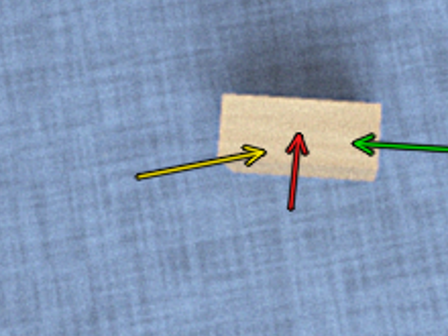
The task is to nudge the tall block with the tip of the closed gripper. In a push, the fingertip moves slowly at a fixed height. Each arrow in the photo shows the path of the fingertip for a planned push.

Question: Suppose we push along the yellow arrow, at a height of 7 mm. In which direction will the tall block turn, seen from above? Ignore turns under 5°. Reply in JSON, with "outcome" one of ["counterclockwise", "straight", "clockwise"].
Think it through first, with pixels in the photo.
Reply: The push goes from (138, 176) to (262, 152).
In the photo, it goes mostly right.
The center of mass is at (302, 140). Projected to the push's height, it's at (305, 146).
The push's line passes through the center of mass.
Pushing right, through the center of mass, slides it with almost no turn.
Answer: {"outcome": "straight"}
